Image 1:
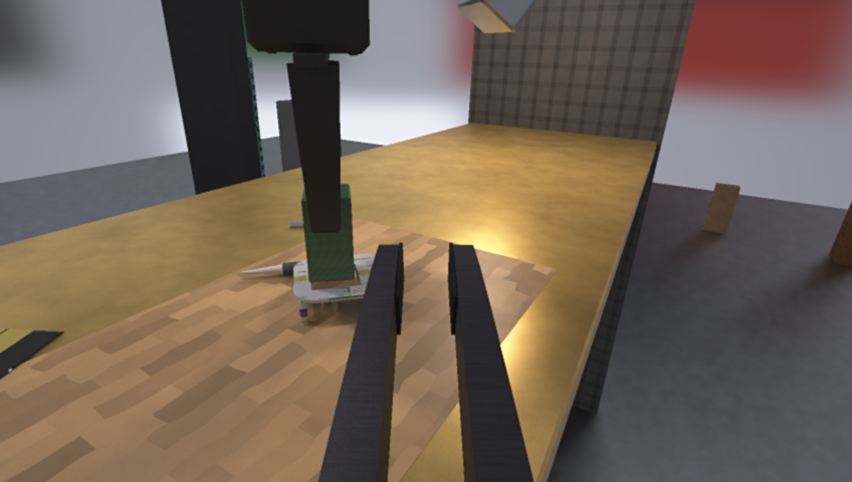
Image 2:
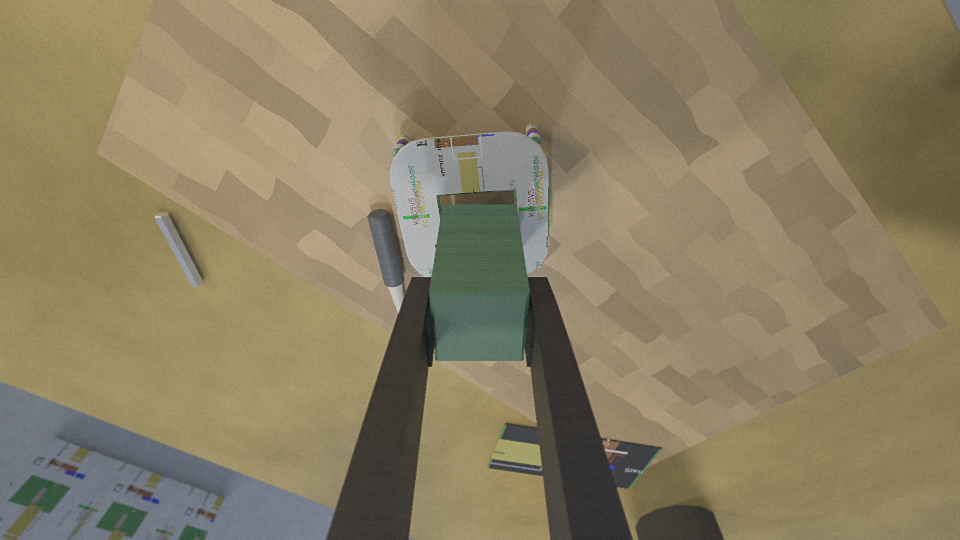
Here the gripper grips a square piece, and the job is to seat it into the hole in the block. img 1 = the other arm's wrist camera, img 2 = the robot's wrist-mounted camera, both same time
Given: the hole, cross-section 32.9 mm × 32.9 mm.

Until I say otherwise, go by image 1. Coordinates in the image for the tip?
(332, 271)
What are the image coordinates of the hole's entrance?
(334, 276)
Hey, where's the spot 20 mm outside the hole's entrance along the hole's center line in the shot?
(333, 251)
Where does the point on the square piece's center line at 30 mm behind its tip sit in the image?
(329, 233)
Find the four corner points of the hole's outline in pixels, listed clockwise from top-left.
(310, 268), (354, 264), (360, 284), (312, 289)
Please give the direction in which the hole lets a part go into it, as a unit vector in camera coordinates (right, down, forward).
[-0.03, 0.92, 0.39]
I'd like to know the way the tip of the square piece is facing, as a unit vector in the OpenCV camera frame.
[-0.03, 0.91, 0.41]
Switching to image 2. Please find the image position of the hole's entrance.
(479, 227)
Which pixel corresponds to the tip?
(479, 234)
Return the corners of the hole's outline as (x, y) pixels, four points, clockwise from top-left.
(438, 196), (514, 191), (517, 255), (448, 259)
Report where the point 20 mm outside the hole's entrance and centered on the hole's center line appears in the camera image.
(478, 250)
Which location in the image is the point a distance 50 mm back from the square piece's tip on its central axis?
(479, 307)
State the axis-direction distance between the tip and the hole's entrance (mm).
4 mm
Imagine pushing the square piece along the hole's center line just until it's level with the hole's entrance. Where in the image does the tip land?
(479, 230)
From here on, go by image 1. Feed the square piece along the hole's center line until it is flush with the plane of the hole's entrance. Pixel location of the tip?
(332, 276)
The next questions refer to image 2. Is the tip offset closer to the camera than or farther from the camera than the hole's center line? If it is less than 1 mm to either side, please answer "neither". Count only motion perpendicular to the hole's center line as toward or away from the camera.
Farther
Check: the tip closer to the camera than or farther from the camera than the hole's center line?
Farther
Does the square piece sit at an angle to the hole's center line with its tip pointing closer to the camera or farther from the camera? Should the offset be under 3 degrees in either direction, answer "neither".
neither
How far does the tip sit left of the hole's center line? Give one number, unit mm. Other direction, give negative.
0
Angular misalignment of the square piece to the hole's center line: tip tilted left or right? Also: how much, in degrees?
Left, 2 degrees
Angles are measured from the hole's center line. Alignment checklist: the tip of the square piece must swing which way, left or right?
right
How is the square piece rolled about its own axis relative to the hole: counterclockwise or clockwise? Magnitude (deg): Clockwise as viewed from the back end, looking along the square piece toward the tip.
Clockwise, 5 degrees
